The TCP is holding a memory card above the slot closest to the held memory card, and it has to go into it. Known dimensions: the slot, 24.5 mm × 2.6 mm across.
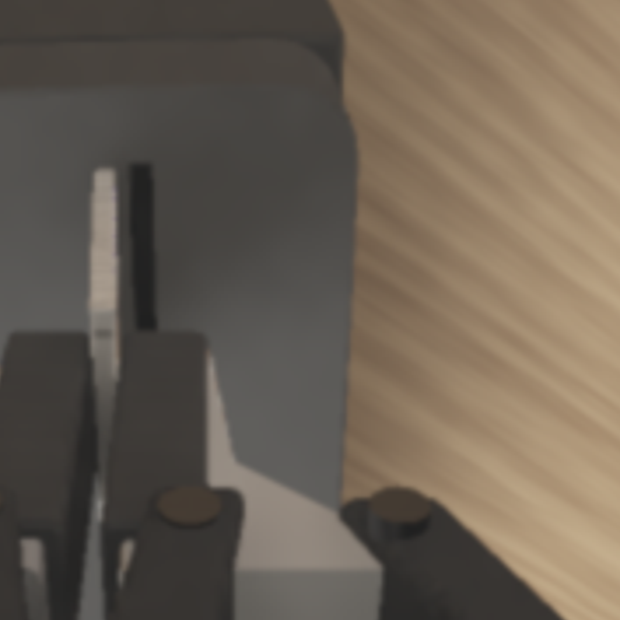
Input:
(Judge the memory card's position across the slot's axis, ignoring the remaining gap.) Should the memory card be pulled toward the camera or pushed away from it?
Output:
pulled
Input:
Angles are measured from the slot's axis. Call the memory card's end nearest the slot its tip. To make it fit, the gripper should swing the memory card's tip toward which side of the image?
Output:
Right
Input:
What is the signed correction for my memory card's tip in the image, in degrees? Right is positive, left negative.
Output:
2°
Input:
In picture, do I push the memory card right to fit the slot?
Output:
Yes
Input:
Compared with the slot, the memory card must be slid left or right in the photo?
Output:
Right
